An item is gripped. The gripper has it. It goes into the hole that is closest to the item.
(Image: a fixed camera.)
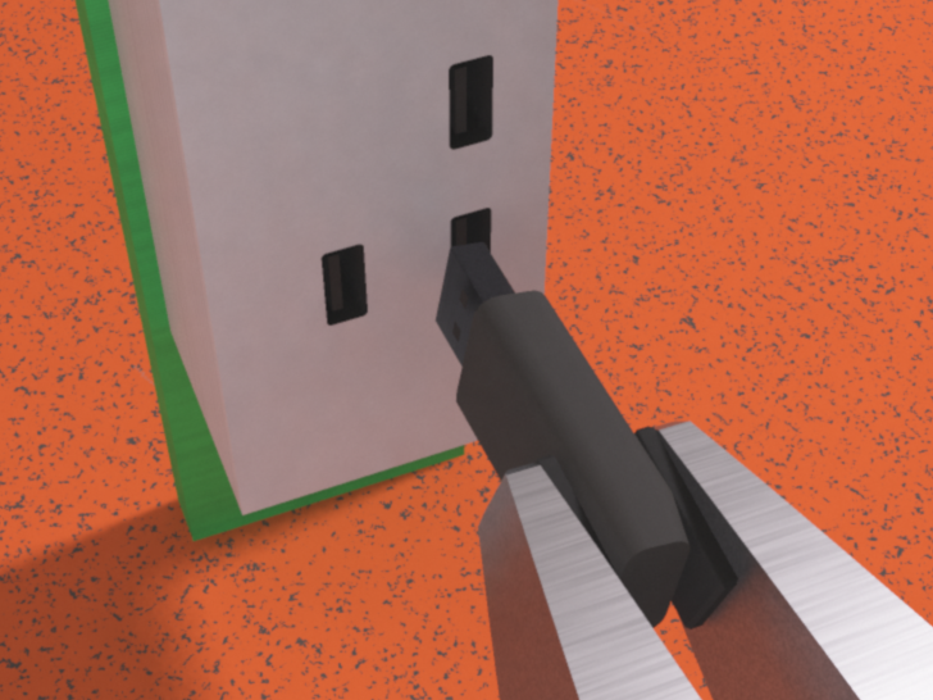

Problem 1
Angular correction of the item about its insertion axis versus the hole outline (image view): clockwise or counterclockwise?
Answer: counterclockwise
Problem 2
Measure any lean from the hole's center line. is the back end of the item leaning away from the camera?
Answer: no
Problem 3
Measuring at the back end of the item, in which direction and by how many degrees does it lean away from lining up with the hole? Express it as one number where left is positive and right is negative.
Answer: -2°
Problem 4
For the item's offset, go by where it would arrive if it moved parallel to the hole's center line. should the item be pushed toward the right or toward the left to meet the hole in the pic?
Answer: toward the right
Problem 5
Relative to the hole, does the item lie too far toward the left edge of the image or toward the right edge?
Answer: It lies too far toward the left edge.
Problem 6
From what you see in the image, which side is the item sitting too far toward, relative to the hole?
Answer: The left
